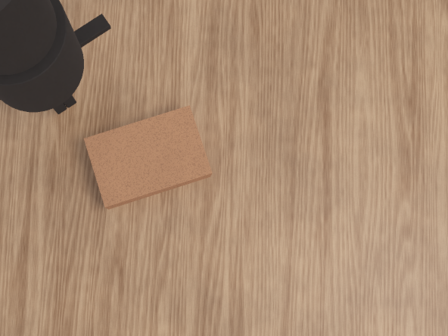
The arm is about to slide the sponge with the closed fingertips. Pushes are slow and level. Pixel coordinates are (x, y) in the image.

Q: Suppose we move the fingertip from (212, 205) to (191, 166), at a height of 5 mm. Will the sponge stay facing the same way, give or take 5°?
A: No.
